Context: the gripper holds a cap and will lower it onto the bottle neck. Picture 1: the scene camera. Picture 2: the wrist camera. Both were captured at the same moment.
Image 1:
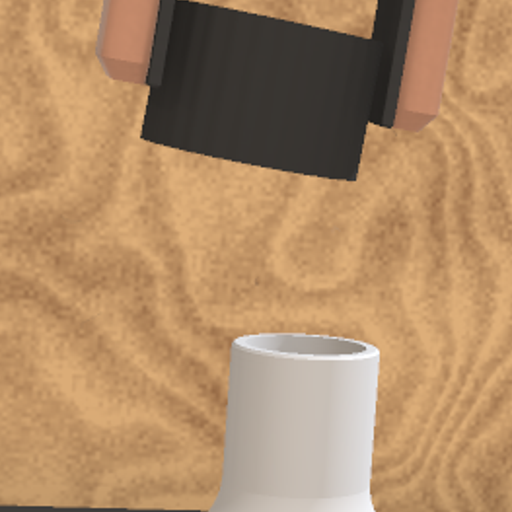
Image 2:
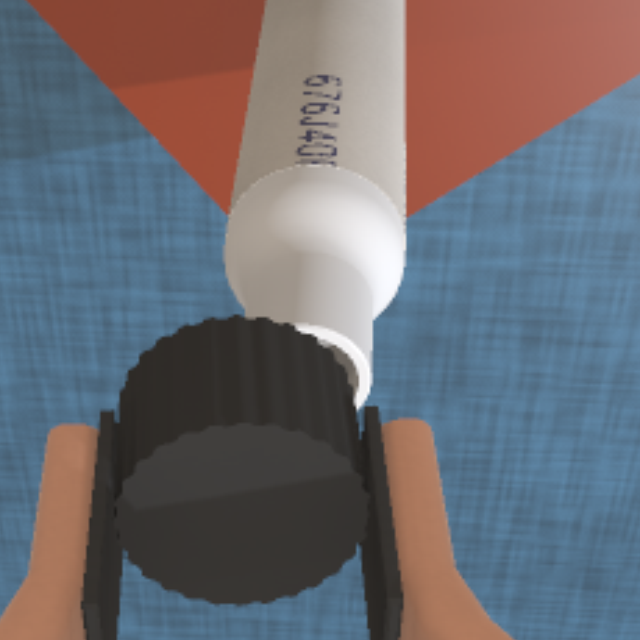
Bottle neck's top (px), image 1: [306, 344]
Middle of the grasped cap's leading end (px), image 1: [249, 159]
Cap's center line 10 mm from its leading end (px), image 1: [268, 60]
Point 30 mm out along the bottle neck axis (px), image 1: [328, 34]
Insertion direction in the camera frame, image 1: [-0.09, 0.99, 0.09]
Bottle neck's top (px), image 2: [303, 380]
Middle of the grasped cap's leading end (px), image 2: [236, 410]
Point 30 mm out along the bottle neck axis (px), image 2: [285, 594]
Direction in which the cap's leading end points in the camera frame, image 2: [-0.04, -0.67, 0.74]
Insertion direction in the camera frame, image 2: [0.08, -0.67, 0.74]
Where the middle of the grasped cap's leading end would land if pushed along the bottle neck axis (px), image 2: [251, 300]
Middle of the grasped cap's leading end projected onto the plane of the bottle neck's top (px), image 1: [237, 326]
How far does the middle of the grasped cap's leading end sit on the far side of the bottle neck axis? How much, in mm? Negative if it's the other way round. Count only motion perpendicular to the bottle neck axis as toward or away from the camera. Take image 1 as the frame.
9
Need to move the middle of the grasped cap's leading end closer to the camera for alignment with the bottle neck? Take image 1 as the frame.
Yes
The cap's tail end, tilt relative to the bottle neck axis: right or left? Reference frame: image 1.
Right
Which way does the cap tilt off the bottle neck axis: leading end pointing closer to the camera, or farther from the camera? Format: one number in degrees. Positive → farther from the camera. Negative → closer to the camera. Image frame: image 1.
-1.3
